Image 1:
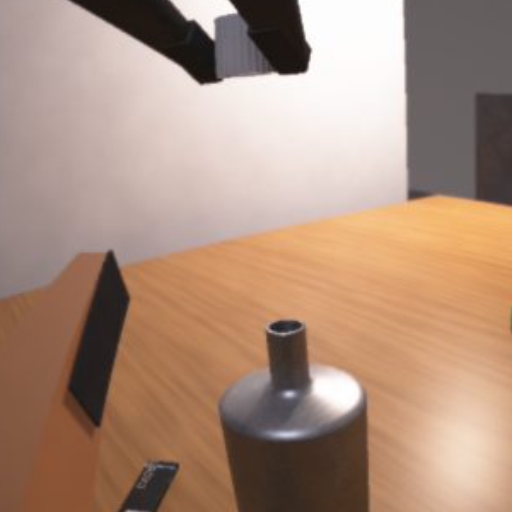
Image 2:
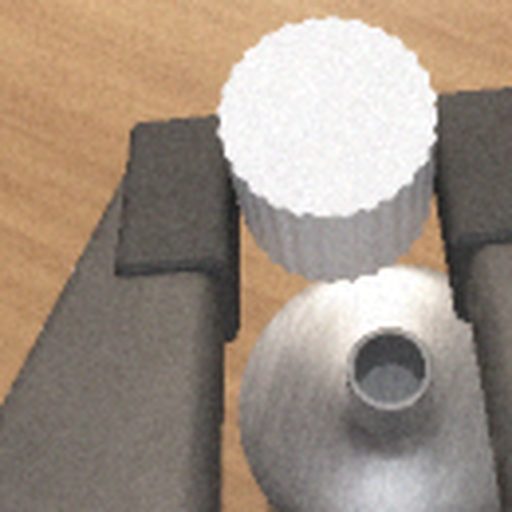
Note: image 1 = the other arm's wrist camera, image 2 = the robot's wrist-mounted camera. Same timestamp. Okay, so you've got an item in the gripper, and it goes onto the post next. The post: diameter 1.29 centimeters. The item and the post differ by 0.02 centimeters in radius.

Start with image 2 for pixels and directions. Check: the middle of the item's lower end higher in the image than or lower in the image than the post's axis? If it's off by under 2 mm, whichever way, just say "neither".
lower
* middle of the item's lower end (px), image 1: (247,75)
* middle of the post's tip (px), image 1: (285,326)
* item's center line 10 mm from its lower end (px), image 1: (246,41)
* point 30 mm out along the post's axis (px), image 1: (277,233)
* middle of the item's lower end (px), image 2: (336,192)
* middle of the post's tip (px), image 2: (389,368)
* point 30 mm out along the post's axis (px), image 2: (389,309)
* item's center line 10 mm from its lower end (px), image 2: (331,149)
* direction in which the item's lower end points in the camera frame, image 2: [0.13, 0.35, 0.93]
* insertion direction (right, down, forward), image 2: [0.13, 0.35, 0.93]
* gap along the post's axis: 77 mm
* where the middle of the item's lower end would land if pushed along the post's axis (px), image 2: (356,387)
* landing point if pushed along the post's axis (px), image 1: (267,327)
